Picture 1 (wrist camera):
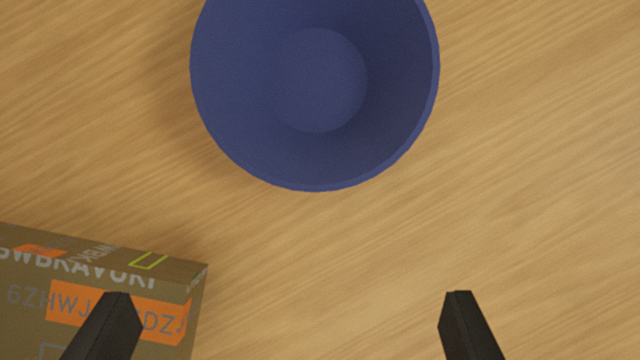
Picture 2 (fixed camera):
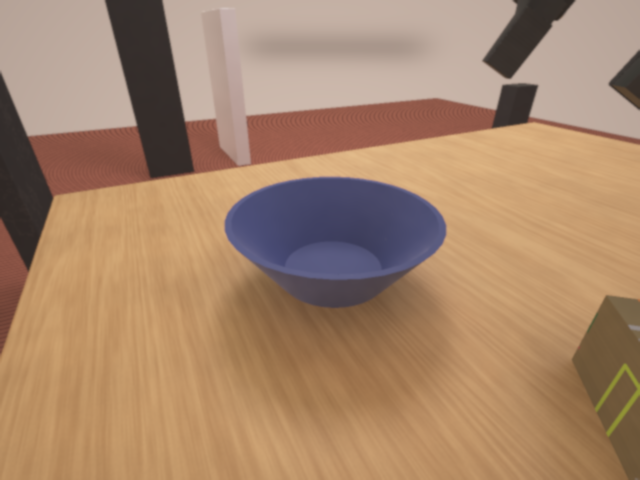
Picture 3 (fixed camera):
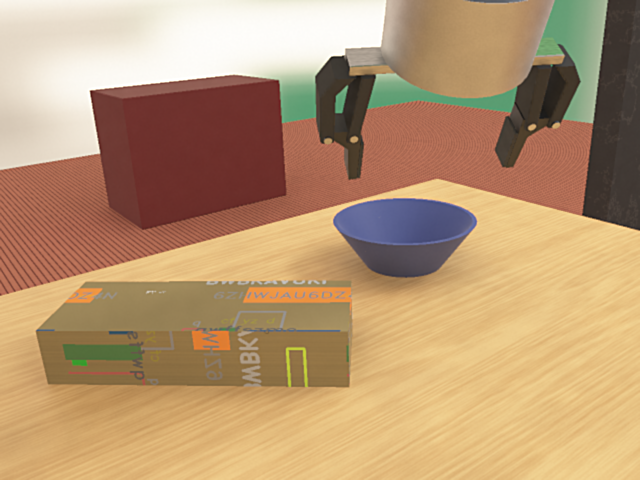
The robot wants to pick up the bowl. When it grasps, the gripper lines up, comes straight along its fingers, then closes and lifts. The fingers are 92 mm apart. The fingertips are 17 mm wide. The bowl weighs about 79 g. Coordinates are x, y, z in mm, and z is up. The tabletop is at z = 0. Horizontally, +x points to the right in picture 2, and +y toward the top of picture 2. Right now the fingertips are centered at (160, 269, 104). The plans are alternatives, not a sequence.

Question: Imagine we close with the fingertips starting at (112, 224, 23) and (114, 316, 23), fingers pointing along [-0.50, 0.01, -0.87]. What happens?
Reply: A finger hits the bowl on the way in.

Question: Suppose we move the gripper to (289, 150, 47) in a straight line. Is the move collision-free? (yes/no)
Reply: yes

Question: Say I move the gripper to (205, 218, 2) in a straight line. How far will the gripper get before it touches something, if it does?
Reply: About 78 mm

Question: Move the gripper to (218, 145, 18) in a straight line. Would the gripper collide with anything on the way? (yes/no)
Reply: yes

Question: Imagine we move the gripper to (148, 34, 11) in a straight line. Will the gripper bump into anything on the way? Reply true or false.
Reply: true
